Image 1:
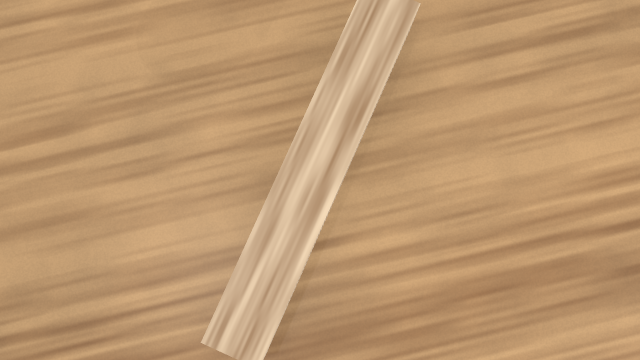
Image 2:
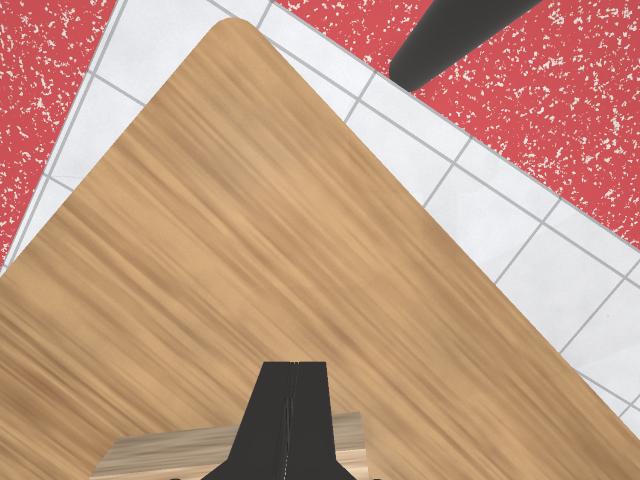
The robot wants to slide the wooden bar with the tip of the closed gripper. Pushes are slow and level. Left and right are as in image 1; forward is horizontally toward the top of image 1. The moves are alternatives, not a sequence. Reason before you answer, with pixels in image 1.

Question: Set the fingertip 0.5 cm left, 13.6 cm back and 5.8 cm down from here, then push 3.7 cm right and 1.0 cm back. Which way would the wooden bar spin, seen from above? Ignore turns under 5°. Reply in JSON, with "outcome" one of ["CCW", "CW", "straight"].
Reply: Center of mass: [314, 172]
Path: [160, 320] to [258, 346]
Looking along the push, its line passes 7.0 cm right of the center of mass.
Pushing on the right turns it counterclockwise.
Answer: {"outcome": "CCW"}

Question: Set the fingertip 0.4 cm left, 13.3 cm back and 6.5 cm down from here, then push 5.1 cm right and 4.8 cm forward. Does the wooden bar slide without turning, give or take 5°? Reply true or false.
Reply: Center of mass: [314, 172]
Path: [169, 312] to [299, 191]
Looking along the push, its line passes 0.1 cm right of the center of mass.
The fingertip meets that side 67° from head-on, so it slides along it, and the force ends up right of the center of mass.
That turns it counterclockwise.
Answer: false
